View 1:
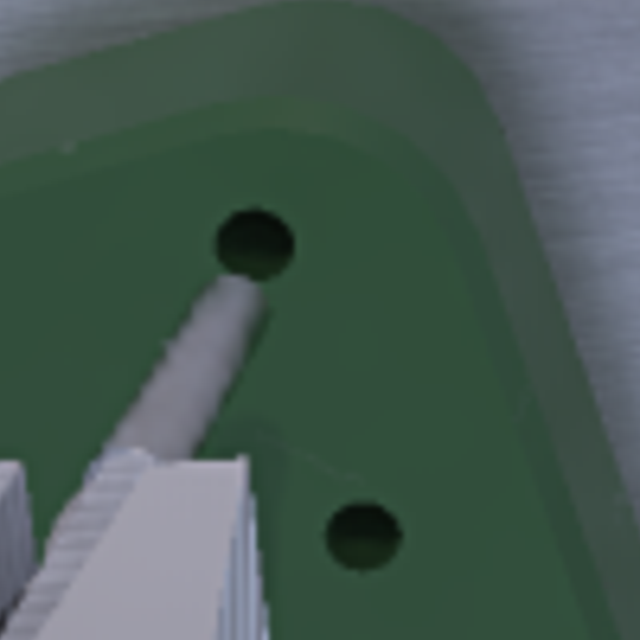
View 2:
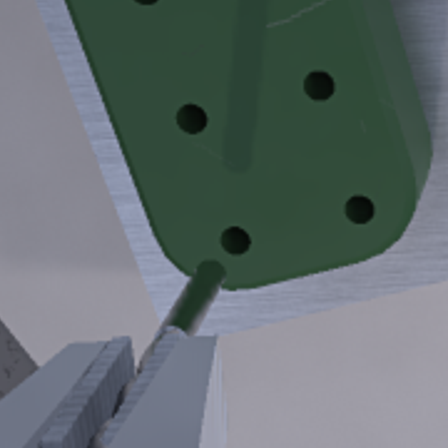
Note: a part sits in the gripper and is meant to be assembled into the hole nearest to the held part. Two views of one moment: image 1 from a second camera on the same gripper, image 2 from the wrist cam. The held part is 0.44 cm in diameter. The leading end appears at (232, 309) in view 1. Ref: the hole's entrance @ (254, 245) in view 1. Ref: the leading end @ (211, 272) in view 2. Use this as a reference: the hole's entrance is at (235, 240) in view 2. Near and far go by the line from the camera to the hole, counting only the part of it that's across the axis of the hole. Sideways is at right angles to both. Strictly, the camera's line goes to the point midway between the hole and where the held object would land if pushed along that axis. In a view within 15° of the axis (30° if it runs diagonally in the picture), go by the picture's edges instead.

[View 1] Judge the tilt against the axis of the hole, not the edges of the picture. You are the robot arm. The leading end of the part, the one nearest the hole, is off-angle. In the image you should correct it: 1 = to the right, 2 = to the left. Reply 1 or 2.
2
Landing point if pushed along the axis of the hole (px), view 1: (260, 237)
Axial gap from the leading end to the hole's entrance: 12 mm
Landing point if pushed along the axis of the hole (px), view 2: (233, 243)
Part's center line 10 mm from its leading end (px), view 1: (193, 377)
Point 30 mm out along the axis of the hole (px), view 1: (177, 443)

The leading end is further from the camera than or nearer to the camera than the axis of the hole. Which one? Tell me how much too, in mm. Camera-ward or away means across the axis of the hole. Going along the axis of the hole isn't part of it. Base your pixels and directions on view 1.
1 mm nearer
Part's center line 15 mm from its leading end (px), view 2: (188, 313)
